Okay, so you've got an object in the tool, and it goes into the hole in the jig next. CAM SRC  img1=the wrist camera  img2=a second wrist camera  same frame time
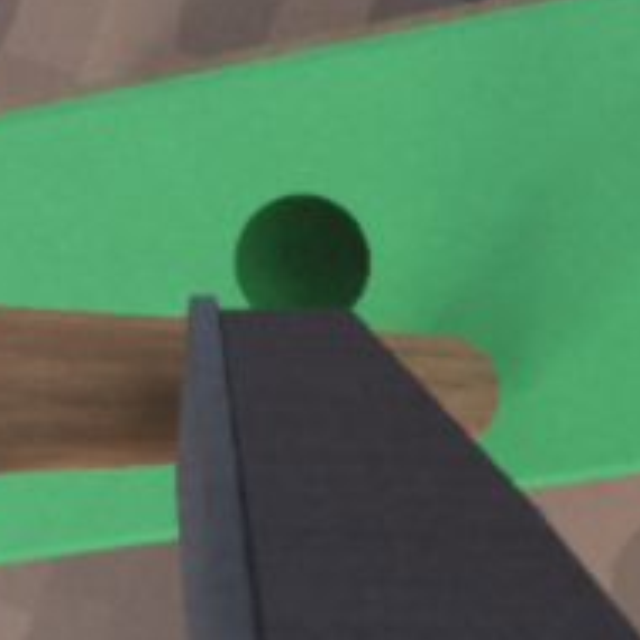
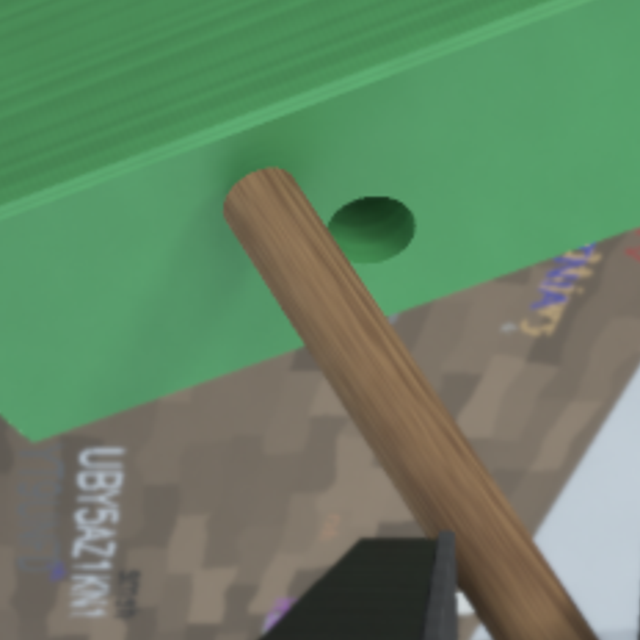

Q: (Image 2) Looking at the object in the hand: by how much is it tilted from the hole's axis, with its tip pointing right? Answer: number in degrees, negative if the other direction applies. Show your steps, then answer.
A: Tip at [260, 199]
30 mm back along its center line: [437, 472]
If it were straight, that would be at [320, 489]
The difference has a component of 117.4 px right
At about 13.0 px/mm, that's 117.4 / 13.0 = 9.0 mm
Its rear end leans asin(9.0 / 30) = 17° that way, so its tip points left
Answer: -17
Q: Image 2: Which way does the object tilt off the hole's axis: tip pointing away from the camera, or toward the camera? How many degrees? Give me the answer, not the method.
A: toward, 8°
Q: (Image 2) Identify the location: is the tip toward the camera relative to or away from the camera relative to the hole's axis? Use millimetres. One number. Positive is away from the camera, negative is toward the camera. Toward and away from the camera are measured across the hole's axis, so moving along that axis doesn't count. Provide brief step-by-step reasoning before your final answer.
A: Tip at [260, 199], hole at [371, 231]
Gap along the axis ≈ 1.3 mm
Pushed straight in, it lands at [257, 188]
Its miss has a component of 62.7 px toward the camera
Scale that way ≈ 8.52 px/mm
Offset = 62.7 / 8.52 = 7.4 mm
Answer: -7.4
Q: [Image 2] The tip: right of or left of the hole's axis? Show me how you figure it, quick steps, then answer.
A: Tip at [260, 199], hole at [371, 231]
Gap along the axis ≈ 1.3 mm
Pushed straight in, it lands at [257, 188]
Its miss has a component of 100.9 px left
Scale that way ≈ 11.27 px/mm
Offset = 100.9 / 11.27 = 9.0 mm
Answer: left
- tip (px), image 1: [444, 392]
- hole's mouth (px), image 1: [301, 262]
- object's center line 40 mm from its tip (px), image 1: [99, 390]
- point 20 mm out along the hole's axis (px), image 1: [245, 295]
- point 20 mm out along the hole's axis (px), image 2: [415, 403]
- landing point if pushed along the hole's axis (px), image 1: [445, 389]
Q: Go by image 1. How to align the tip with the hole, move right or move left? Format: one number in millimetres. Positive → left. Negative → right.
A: 8.9
